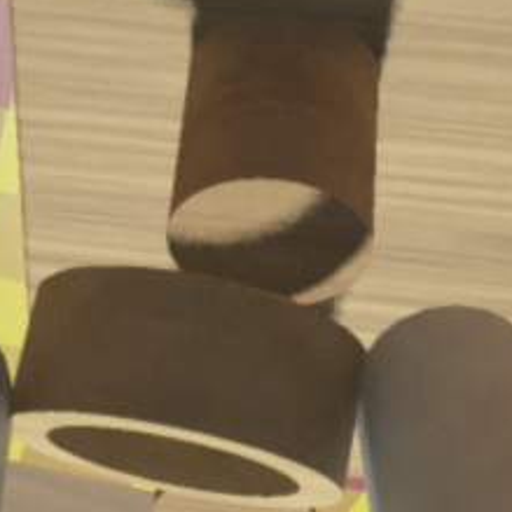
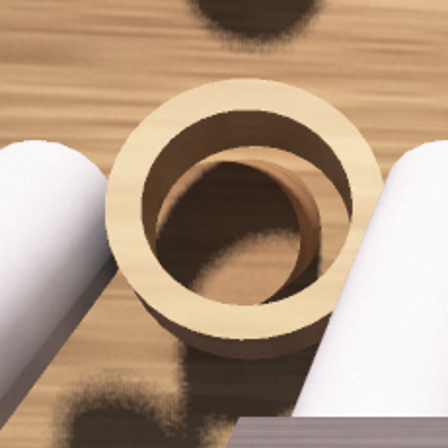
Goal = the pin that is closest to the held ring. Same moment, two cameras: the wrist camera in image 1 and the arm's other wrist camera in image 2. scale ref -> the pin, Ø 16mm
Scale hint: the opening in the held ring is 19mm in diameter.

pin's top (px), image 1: (268, 245)
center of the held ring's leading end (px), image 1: (201, 323)
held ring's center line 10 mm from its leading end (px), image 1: (174, 453)
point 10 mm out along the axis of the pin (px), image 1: (259, 353)
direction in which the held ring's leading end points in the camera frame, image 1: [0.20, -0.92, 0.33]
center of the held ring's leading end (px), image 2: (254, 235)
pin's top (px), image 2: (223, 236)
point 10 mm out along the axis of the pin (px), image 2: (203, 243)
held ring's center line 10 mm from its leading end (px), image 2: (248, 208)
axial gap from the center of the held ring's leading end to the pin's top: 7 mm
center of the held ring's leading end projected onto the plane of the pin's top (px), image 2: (266, 231)
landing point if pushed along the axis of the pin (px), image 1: (210, 245)
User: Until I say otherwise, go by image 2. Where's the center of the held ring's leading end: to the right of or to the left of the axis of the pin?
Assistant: right
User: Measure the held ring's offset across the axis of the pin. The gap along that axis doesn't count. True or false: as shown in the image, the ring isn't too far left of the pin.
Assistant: True
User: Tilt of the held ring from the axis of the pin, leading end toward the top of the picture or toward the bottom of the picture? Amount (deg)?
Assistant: 18.9° down
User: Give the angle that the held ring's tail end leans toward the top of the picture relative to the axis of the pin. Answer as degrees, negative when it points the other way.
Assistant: 18.9
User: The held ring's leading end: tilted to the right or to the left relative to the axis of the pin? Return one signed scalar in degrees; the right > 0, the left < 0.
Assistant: -6.3
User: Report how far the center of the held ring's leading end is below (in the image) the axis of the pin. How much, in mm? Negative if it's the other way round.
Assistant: -1
